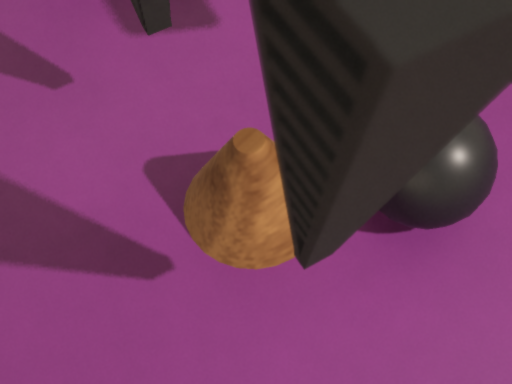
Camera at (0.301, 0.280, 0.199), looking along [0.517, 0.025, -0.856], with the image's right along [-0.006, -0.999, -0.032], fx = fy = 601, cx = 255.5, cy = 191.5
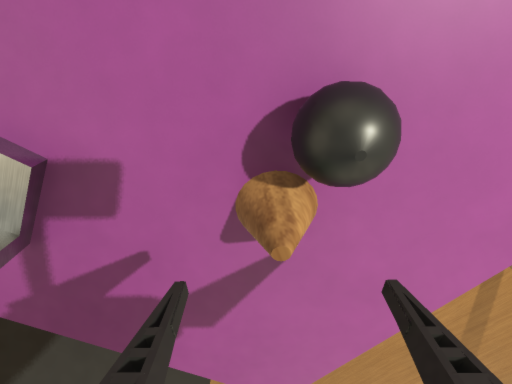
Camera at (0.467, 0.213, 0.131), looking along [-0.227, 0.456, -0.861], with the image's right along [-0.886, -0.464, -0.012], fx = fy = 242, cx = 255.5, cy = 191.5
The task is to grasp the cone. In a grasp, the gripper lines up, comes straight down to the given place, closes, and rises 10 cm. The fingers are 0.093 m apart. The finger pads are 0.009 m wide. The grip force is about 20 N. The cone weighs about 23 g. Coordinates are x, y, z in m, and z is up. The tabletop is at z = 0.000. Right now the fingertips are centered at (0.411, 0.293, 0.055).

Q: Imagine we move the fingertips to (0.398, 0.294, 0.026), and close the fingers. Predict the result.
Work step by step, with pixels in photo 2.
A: Open fingertips: (220, 254) and (377, 252)
Their height above the table: 0.026 m
Way in: clear.
The fingers overlap it by 0.004 m from their tips.
They only catch its edge, so the first finger pushes it aside.
Answer: A finger catches its edge, and pushes it aside.
